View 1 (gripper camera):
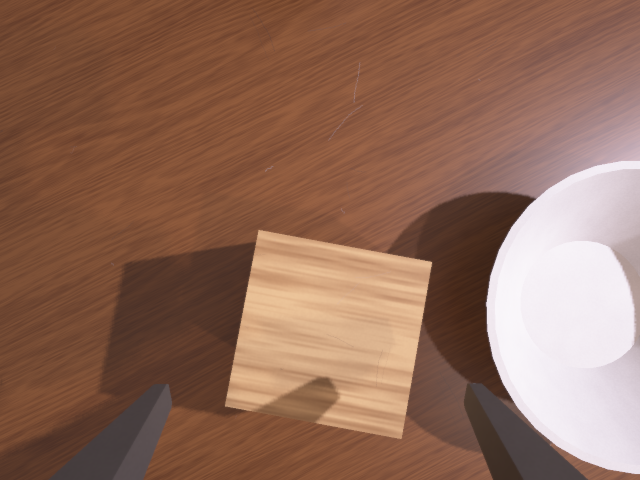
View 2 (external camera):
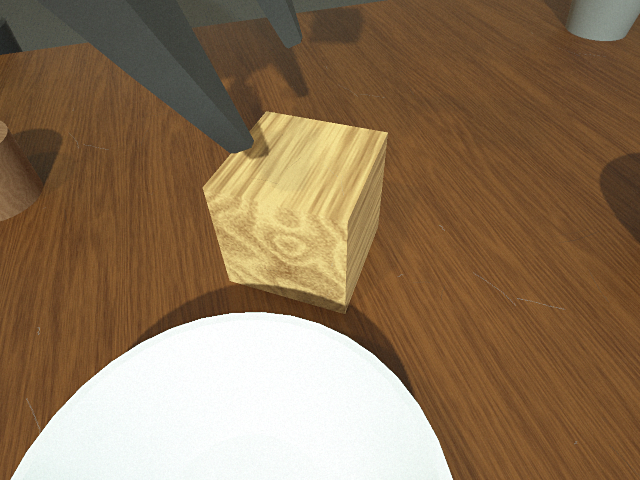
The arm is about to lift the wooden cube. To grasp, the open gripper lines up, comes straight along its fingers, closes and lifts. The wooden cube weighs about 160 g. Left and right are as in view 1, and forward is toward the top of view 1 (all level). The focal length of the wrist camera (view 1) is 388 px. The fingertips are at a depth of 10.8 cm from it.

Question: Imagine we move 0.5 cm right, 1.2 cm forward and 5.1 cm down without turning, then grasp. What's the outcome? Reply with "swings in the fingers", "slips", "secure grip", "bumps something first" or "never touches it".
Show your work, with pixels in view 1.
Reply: Open fingertips: (231, 320) and (430, 320)
Their height above the table: 4.3 cm
Way in: clear.
The fingers overlap it by 2.4 cm from their tips.
Width at the pads: 6.7 cm
Once gripped, the pads press on it about 10° from head-on.
Weight: about 160 g
Center of mass: (327, 318)
The pads can hold that.
Answer: secure grip
